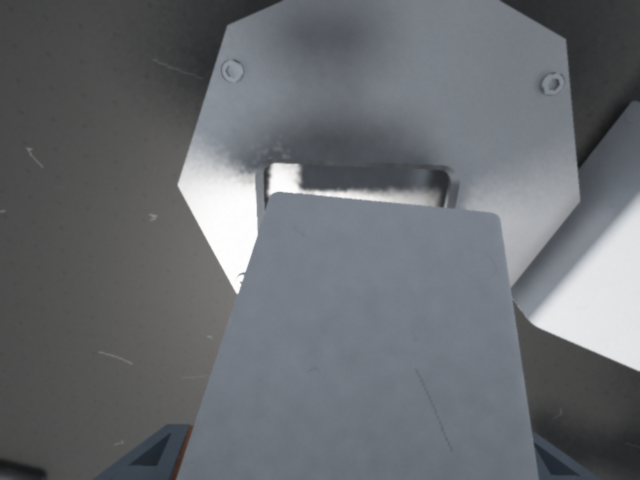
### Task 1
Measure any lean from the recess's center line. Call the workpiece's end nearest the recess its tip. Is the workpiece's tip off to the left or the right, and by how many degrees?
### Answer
The right, 14°
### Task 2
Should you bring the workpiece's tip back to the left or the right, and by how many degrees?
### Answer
The left, 14°
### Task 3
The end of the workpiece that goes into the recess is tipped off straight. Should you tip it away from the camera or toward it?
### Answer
away
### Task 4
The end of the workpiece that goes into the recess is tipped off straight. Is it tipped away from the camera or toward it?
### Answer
toward
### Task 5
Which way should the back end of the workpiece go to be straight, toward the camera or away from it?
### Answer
Toward the camera, by 24°.
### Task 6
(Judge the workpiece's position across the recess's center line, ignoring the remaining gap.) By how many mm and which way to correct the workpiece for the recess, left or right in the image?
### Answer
5.0 mm left
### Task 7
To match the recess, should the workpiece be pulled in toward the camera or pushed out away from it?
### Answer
Pushed out
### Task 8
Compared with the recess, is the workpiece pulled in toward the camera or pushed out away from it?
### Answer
Pulled in
